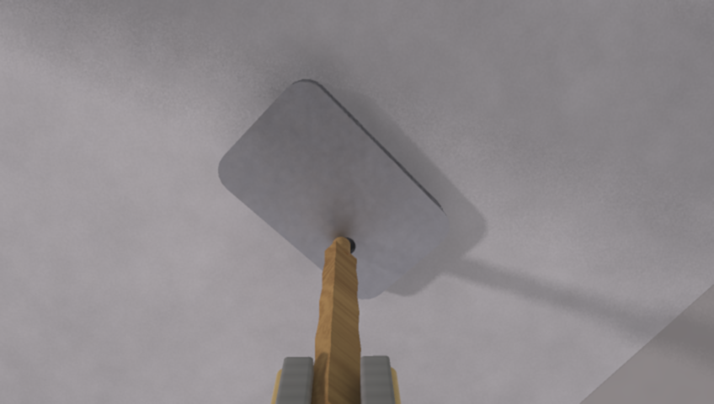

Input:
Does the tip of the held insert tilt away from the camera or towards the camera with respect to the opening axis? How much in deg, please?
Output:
0°
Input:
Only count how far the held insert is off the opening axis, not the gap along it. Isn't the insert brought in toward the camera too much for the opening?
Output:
Yes
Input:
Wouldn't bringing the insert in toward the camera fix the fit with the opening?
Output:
No
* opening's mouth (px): [345, 246]
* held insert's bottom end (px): [341, 244]
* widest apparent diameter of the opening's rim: 20 px
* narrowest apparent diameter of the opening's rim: 18 px
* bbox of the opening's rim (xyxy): [335, 237, 355, 255]
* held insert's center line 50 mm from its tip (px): [338, 329]
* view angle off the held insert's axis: 26°
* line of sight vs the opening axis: 26°
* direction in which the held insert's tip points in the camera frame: [-0.02, -0.35, 0.94]
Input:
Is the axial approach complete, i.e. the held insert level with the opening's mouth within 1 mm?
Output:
yes
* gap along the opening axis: 0.2 mm
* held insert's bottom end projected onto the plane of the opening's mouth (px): [341, 244]
